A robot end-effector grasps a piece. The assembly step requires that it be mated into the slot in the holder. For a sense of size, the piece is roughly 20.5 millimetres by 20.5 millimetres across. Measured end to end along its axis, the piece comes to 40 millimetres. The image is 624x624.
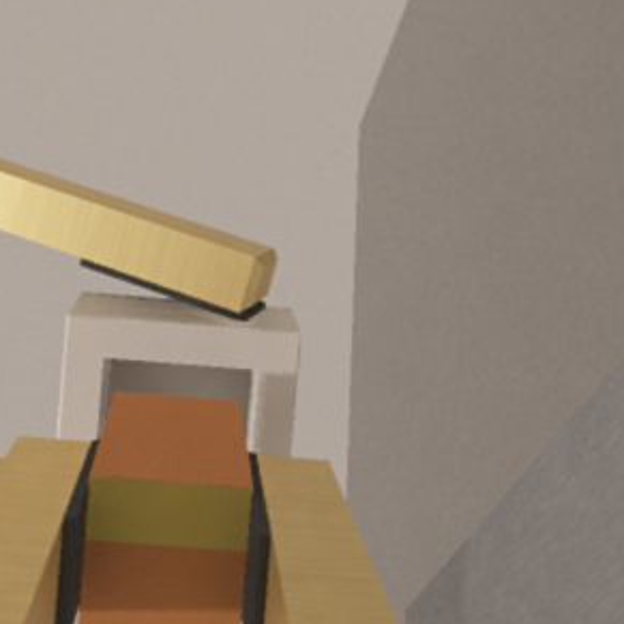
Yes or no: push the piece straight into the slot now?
Yes. It's lined up and straight, so slide it straight in.

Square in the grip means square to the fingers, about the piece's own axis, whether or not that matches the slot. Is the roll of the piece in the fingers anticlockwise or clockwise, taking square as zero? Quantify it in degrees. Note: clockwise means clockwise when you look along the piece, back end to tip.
0°

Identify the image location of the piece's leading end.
(172, 458)

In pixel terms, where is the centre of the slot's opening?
(174, 441)

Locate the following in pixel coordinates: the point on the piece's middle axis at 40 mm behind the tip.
(164, 561)

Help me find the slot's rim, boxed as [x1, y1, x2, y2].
[90, 357, 258, 524]

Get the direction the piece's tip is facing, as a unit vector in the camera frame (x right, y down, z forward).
[-0.01, -0.02, 1.00]

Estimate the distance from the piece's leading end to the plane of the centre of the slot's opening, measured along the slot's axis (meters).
0.011 m

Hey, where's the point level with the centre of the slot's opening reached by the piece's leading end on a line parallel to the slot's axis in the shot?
(174, 437)

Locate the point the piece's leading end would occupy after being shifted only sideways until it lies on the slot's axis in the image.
(172, 462)

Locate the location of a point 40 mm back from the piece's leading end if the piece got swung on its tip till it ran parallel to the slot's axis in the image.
(164, 561)

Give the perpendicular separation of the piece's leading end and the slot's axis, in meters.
0.001 m
